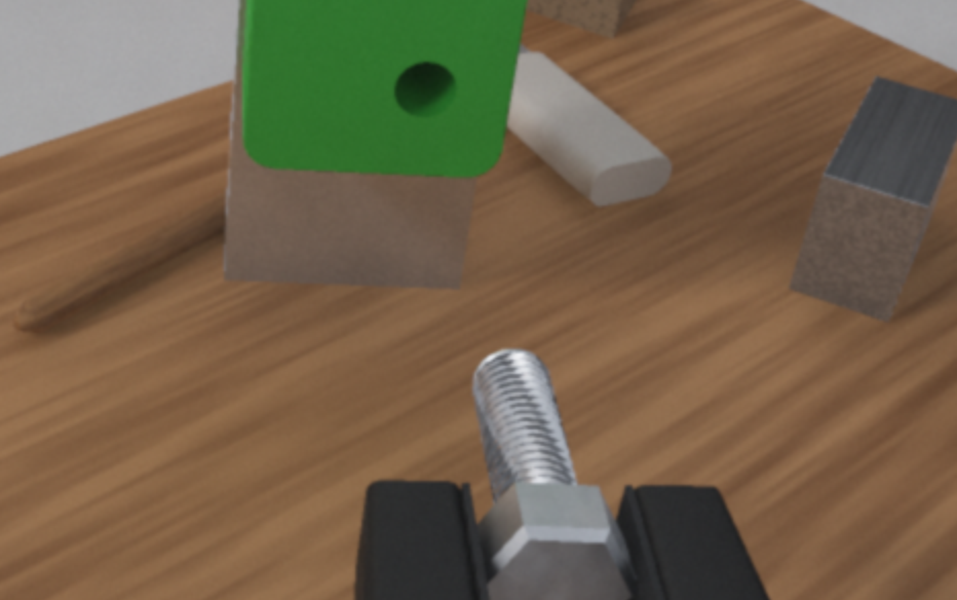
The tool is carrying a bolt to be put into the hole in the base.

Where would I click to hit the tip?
(510, 380)
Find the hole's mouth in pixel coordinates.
(425, 89)
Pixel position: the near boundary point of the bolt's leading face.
(504, 348)
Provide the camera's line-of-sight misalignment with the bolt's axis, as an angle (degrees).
34°
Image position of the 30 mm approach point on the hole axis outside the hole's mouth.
(449, 212)
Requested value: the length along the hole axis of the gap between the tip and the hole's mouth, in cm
6.42 cm
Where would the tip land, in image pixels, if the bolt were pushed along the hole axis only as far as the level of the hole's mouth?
(444, 75)
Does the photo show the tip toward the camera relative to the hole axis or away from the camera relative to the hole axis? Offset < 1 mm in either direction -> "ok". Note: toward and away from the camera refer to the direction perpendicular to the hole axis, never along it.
Toward
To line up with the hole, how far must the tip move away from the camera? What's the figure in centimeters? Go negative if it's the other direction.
0.15
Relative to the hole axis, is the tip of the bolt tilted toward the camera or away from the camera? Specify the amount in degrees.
Away, 6°
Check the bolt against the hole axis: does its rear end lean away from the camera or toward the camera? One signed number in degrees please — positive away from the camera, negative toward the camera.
-6
